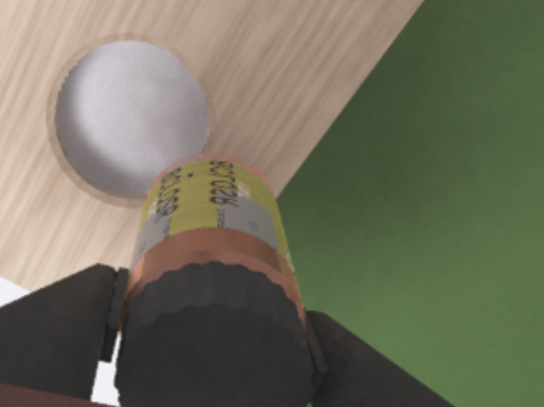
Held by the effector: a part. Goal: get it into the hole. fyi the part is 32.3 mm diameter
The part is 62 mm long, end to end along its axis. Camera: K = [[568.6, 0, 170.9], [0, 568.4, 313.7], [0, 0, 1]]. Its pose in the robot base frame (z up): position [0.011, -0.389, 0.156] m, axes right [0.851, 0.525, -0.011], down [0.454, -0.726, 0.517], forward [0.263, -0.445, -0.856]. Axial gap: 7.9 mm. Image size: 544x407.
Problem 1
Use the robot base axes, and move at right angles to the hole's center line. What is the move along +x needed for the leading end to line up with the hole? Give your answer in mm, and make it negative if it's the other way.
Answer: -26.0
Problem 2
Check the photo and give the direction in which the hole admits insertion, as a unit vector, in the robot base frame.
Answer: [0.00, 0.00, -1.00]
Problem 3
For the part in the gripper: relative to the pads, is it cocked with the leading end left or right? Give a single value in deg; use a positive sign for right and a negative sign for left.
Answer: 1
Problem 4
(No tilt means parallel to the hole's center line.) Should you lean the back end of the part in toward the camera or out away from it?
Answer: toward
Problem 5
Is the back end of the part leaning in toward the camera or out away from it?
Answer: away
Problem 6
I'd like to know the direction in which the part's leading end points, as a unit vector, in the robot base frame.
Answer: [0.00, 0.07, -1.00]
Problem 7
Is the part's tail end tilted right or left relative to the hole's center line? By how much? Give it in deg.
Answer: 2° left
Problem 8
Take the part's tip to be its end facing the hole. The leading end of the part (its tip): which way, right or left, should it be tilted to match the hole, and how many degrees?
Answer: Left, 2°
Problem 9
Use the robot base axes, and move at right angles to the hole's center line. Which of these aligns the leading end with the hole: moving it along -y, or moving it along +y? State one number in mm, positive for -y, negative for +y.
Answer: -6.1
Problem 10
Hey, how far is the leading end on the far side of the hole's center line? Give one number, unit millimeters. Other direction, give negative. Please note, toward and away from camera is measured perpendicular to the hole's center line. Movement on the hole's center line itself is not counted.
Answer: 18.0
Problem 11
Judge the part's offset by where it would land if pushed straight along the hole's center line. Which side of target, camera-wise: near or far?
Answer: Far.
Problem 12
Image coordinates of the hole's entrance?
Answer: (131, 127)
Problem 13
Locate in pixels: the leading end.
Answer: (209, 214)
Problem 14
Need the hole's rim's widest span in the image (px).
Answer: 161
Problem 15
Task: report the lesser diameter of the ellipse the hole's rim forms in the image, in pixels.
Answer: 153
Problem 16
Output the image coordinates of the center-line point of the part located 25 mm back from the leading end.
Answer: (210, 265)
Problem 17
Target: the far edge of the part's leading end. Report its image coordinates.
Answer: (205, 264)
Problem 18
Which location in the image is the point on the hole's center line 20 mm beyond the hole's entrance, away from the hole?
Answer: (124, 149)
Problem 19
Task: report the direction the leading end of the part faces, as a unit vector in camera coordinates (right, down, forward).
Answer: [0.05, -0.57, 0.82]
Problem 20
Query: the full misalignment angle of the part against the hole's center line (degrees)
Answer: 4
